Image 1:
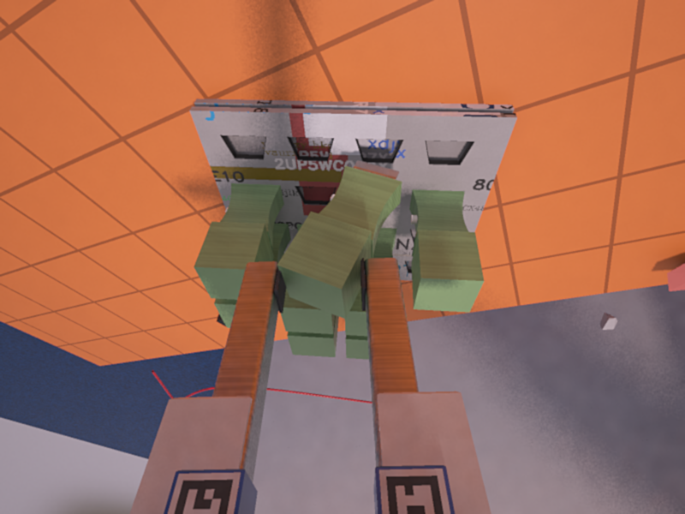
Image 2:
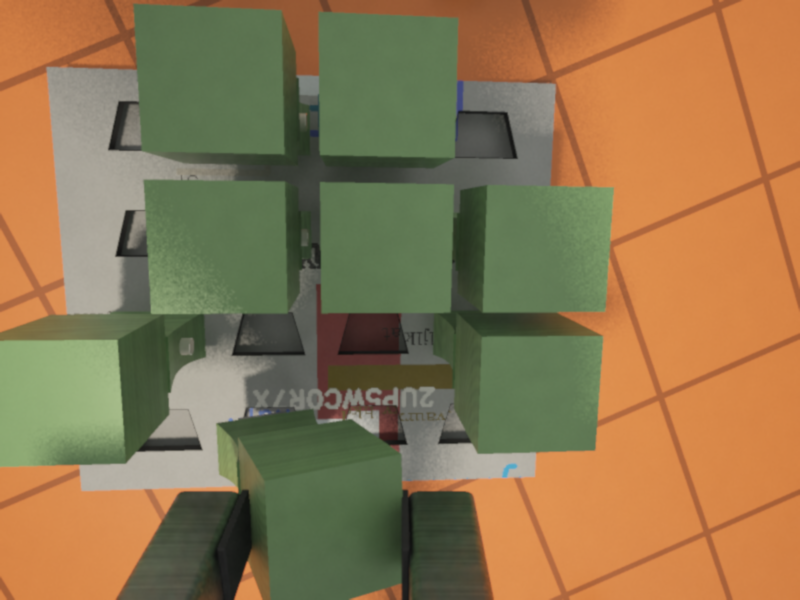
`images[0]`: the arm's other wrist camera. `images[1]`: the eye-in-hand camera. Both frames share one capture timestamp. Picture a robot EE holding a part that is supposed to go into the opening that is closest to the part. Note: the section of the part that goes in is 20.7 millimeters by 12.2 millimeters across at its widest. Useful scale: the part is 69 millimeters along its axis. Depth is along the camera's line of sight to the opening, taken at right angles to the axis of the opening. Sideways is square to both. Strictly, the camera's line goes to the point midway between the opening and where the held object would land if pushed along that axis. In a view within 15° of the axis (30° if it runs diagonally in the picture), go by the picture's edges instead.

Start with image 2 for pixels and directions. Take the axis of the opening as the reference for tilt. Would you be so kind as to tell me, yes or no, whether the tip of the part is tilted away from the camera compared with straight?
Yes

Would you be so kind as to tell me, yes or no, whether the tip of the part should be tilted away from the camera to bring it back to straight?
No

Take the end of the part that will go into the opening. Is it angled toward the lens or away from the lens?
Away from the lens

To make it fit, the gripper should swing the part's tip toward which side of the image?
Right

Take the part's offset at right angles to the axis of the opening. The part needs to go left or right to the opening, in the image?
Right

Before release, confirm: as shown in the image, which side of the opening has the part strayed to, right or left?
Left

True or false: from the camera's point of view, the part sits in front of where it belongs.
True

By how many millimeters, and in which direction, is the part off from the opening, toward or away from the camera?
3.2 mm toward the camera

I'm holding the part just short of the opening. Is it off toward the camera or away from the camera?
It's off toward the camera.
